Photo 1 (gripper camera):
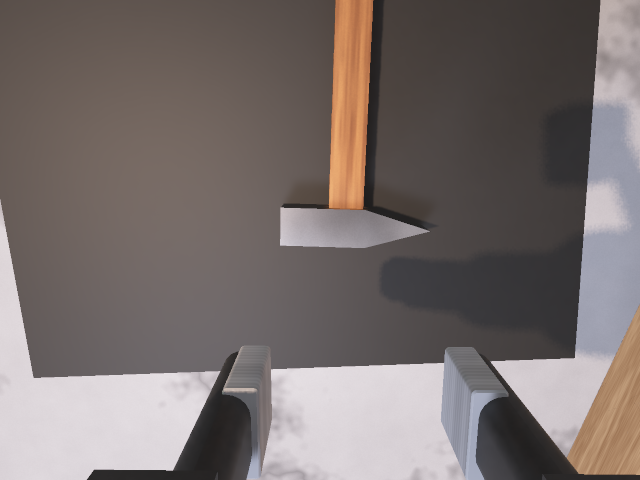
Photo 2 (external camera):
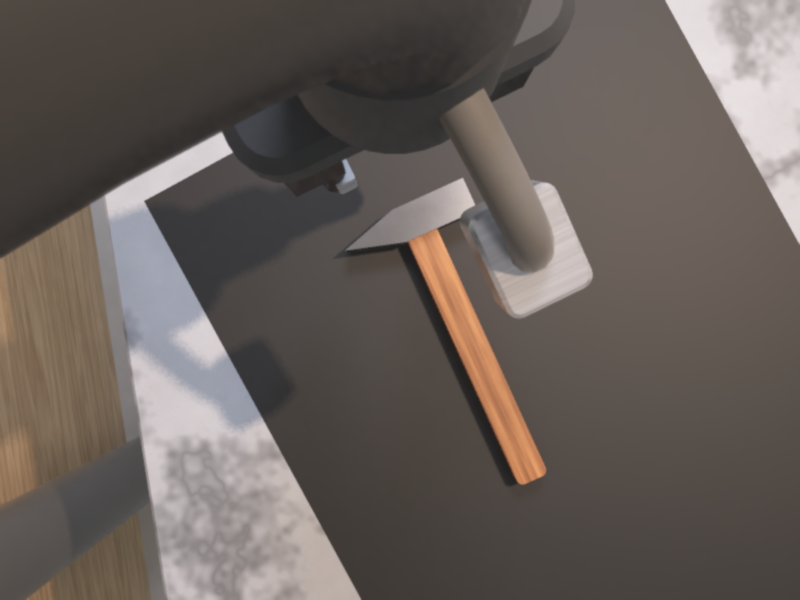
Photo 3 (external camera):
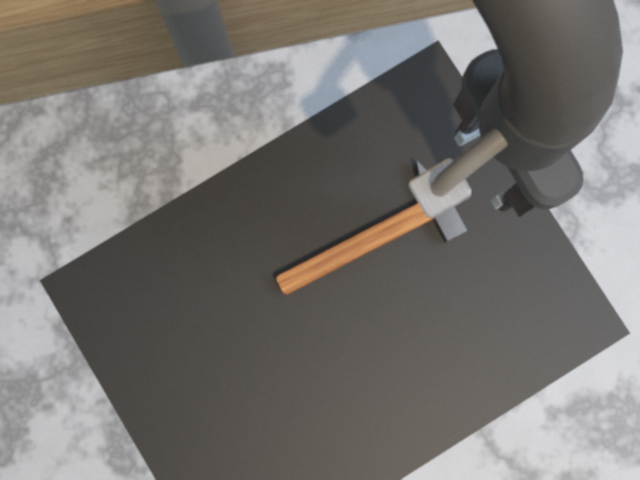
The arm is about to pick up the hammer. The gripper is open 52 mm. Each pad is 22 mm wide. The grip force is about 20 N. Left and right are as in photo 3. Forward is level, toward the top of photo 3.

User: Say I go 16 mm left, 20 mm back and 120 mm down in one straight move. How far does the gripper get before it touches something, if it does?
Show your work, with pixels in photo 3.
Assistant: Path of the gripper's tip: (487, 166) to (449, 211)
Height above the table: 136 mm to 16 mm
After 118 mm, a finger hits the hammer at (422, 185).
Answer: About 118 mm
